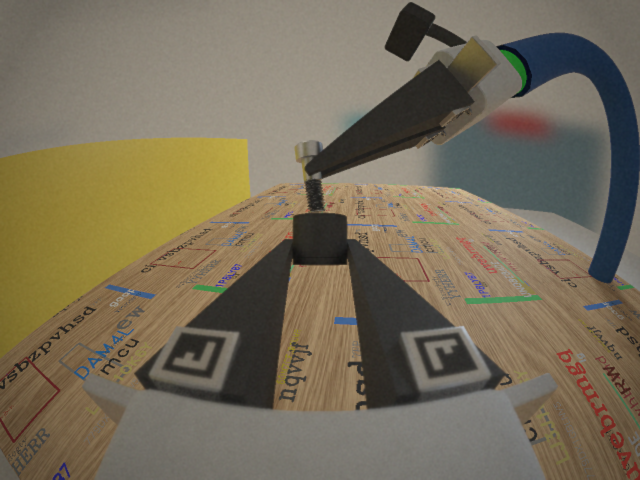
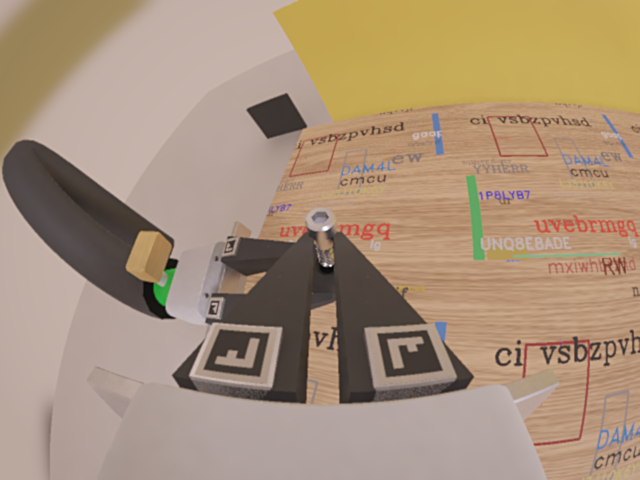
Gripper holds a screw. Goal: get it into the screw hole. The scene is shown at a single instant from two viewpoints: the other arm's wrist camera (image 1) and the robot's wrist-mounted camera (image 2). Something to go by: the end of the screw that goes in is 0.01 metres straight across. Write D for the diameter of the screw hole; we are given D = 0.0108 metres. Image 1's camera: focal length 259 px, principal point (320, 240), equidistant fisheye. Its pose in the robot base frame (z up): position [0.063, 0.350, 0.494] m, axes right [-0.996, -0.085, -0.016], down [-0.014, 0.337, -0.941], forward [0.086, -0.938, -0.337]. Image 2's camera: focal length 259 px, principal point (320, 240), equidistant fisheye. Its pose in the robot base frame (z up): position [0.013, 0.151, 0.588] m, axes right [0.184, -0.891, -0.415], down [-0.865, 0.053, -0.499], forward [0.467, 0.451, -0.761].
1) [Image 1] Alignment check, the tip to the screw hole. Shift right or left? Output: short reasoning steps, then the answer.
Tip at (316, 212), screw hole at (320, 217)
Gap along the axis ≈ 2.9 mm
Pushed straight in, it lands at (316, 217)
Its miss has a component of 3.0 px left
Scale that way ≈ 1.9 px/mm
Offset = 3.0 / 1.9 = 1.6 mm
Final answer: right

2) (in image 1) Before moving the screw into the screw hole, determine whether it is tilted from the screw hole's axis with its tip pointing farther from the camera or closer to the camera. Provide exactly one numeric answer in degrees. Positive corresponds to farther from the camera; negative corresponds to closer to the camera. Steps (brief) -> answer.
Tip at (316, 212)
30 mm back along its center line: (309, 157)
If it were straight, that would be at (317, 159)
The difference has a component of 2.5 px closer to the camera
At about 0.69 px/mm, that's 2.5 / 0.69 = 3.6 mm
Its back end leans asin(3.6 / 30) = 7° that way, so its tip points farther from the camera
Final answer: 7

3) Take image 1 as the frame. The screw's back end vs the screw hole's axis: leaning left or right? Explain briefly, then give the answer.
Tip at (316, 212)
30 mm back along its center line: (309, 157)
If it were straight, that would be at (317, 159)
The difference has a component of 7.0 px left
At about 1.83 px/mm, that's 7.0 / 1.83 = 3.8 mm
Its back end leans asin(3.8 / 30) = 7° that way, so its tip points right
Final answer: left
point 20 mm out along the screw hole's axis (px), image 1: (320, 181)
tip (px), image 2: (327, 259)
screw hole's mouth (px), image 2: (327, 264)
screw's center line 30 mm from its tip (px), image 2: (321, 227)
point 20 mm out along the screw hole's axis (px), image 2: (327, 249)
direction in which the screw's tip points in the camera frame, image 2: [0.12, 0.61, 0.79]
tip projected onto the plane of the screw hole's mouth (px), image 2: (327, 261)

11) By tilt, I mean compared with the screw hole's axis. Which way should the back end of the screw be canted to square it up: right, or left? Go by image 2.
It should be canted right.

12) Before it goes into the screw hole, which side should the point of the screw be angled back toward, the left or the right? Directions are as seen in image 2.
It should be angled back toward the left.
